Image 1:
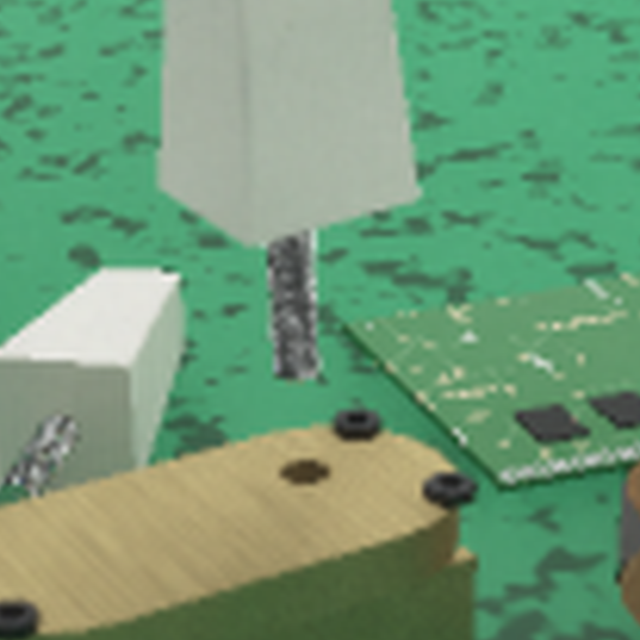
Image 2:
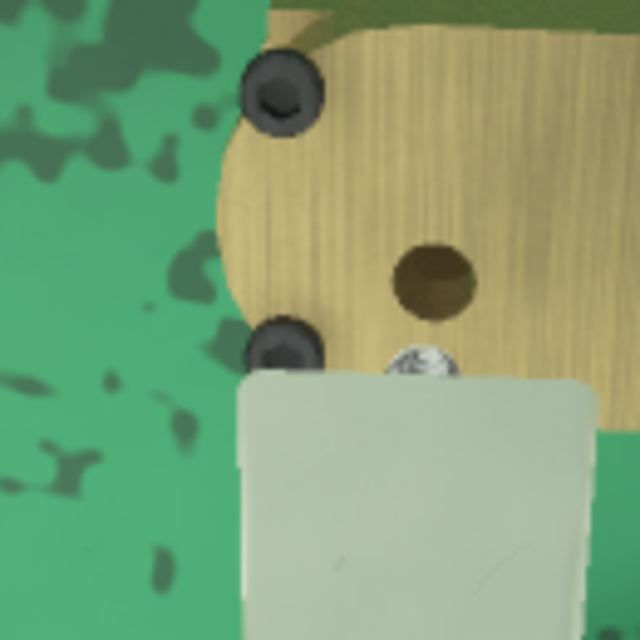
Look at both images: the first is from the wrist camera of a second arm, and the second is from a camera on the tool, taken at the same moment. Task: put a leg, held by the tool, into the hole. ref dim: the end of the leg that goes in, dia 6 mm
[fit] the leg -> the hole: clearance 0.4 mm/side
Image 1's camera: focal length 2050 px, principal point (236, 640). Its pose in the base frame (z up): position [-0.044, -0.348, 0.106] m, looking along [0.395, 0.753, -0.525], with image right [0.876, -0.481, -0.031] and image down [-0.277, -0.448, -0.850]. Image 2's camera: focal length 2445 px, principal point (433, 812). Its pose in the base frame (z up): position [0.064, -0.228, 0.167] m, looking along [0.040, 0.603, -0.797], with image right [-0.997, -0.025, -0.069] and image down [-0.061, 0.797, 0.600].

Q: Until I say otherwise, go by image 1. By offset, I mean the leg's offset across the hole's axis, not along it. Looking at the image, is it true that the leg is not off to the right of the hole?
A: Yes

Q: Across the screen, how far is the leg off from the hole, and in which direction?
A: 1 mm to the left

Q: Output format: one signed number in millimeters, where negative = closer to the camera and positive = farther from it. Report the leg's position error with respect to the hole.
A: 1

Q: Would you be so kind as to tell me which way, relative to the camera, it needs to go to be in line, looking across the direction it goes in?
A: Toward the camera

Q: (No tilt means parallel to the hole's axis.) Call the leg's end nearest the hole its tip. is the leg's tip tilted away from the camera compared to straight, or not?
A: yes

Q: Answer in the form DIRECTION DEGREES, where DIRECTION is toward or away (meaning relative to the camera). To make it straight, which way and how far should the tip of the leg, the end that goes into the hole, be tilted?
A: toward 2.4

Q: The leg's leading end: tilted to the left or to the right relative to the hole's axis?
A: Right

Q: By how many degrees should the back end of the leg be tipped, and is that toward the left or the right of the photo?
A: 1.8°, toward the right.
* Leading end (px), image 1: (296, 371)
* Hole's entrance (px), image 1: (305, 472)
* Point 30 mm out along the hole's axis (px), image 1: (302, 250)
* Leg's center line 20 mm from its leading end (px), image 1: (288, 222)
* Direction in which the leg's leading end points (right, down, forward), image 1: [0.06, 0.83, 0.56]
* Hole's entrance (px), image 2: (434, 282)
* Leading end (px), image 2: (423, 378)
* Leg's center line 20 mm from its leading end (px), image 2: (416, 505)
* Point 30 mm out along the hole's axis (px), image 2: (405, 465)
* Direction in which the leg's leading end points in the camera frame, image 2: [0.02, -0.59, 0.81]
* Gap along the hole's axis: 13 mm
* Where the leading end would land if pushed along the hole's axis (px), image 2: (435, 302)
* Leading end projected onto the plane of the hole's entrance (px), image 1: (298, 467)

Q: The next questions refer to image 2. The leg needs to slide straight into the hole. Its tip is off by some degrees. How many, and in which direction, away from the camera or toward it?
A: 1.5 degrees, away from the camera.

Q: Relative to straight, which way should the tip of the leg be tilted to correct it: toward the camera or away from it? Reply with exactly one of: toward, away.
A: toward
